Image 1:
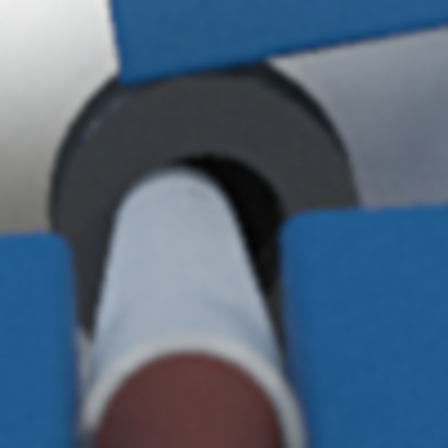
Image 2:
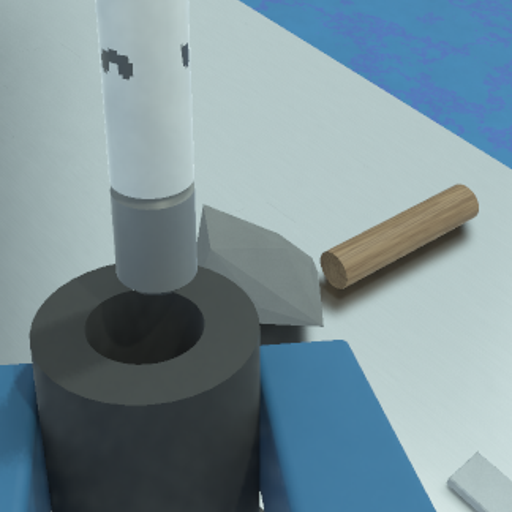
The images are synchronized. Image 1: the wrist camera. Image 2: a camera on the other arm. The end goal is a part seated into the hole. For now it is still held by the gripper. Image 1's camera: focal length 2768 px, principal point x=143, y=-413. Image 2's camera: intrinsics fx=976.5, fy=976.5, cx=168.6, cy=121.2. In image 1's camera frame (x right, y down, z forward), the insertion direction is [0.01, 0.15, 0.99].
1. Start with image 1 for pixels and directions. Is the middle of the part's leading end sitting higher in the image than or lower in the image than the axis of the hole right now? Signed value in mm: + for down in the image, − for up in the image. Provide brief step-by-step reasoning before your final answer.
Leading end at x=174, y=224, hole at x=209, y=236
Gap along the axis ≈ 3.4 mm
Pushed straight in, it lands at x=174, y=220
Its miss has a component of 16.2 px up in the image
Scale that way ≈ 16.06 px/mm
Offset = 16.2 / 16.06 = 1.0 mm
=> -1.0
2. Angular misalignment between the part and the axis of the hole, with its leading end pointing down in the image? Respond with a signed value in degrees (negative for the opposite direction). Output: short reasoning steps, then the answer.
Leading end at x=174, y=224
50 mm back along its center line: x=180, y=313
If it were straight, that would be at x=180, y=314
The difference has a component of 1.8 px up in the image
At about 23.0 px/mm, that's 1.8 / 23.0 = 0.1 mm
Its rear end leans asin(0.1 / 50) = 0° that way
=> 0
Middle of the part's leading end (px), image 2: x=157, y=278
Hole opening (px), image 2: x=144, y=324
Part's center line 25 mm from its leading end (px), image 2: x=142, y=6
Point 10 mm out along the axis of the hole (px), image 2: x=138, y=227
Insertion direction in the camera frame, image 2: [0.04, 0.90, 0.44]
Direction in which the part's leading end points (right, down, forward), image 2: [0.04, 0.90, 0.44]
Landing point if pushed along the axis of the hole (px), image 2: x=159, y=309
